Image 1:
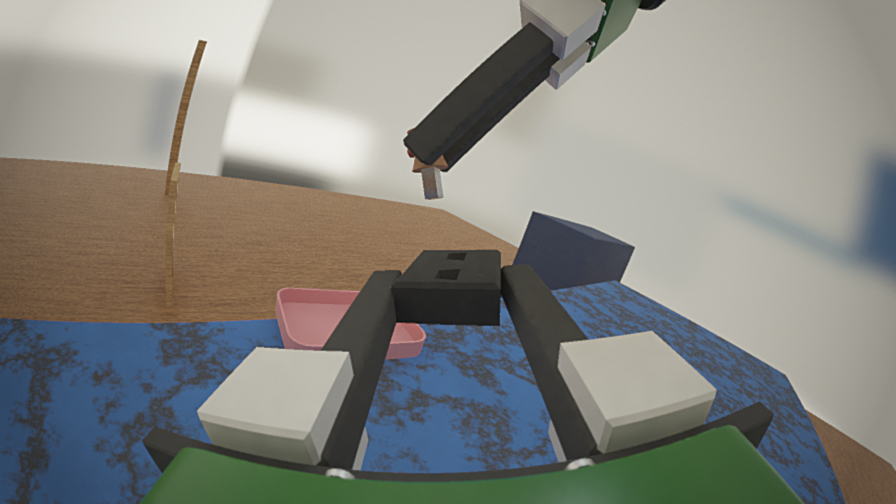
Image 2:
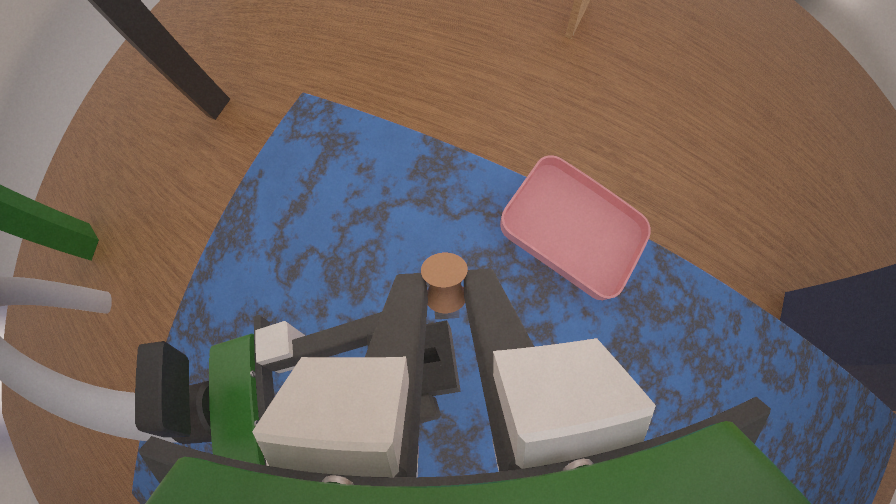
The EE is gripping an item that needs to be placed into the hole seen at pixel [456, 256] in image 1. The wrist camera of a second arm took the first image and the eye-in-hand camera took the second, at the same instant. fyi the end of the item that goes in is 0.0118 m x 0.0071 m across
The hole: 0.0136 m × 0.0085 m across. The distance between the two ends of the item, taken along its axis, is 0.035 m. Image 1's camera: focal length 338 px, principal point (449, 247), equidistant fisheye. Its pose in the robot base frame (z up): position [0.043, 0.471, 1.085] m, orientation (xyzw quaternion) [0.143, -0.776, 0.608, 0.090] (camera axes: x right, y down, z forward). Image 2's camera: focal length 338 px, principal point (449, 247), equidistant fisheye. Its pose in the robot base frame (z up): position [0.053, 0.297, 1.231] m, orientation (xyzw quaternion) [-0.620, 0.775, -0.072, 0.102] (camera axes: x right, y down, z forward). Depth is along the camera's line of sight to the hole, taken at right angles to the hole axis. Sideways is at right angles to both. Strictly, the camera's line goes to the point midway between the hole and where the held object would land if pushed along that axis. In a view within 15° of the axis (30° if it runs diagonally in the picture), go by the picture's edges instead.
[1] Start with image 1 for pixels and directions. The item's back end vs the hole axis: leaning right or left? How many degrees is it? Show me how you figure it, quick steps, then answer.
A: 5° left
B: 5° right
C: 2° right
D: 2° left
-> Leading end at (434, 198)
10 mm back along its center line: (431, 178)
If it were straight, that would be at (433, 178)
The difference has a component of 1.8 px left
At about 2.04 px/mm, that's 1.8 / 2.04 = 0.9 mm
Its back end leans asin(0.9 / 10) = 5° that way, so its leading end points right
=> A

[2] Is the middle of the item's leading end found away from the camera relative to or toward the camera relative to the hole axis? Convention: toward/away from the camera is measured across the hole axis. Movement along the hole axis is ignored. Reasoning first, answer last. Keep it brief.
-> Image 1: leading end at (434, 198), hole at (456, 256)
Image 2: leading end at (446, 312), hole at (427, 355)
Let g be the gap along the axis, d the offset away from image 1's camera, and s the offset to the right in image 1
s ≈ -9.2 mm
In image 1 it looks 28.7 mm out along the axis: 0.96 g + 0.27 d + 0.01 s = 28.7
In image 2 it looks 20.8 mm across the axis (right is positive): 0.93 d - 0.37 s = 20.8
Solving: g = 24.7 mm, d = 18.7 mm
=> Away

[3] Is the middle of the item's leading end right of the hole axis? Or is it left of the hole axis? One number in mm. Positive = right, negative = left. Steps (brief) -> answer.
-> Leading end at (434, 198), hole at (456, 256)
Gap along the axis ≈ 24.6 mm
Pushed straight in, it lands at (436, 247)
Its miss has a component of 19.3 px left
Scale that way ≈ 2.09 px/mm
Offset = 19.3 / 2.09 = 9.2 mm
=> -9.2

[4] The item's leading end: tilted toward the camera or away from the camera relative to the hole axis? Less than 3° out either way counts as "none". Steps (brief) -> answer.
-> If it were straight, the item would be seen about 84° from end-on
It's seen about 94° from end-on
Its back end leans 94 - 84 = 10° away from the camera, so its leading end points toward the camera
=> Toward
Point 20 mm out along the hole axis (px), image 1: (454, 212)
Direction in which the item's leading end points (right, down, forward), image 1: [0.14, 0.99, 0.07]
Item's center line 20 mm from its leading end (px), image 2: (445, 289)
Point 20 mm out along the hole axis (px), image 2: (418, 344)
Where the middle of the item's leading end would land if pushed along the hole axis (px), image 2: (454, 329)
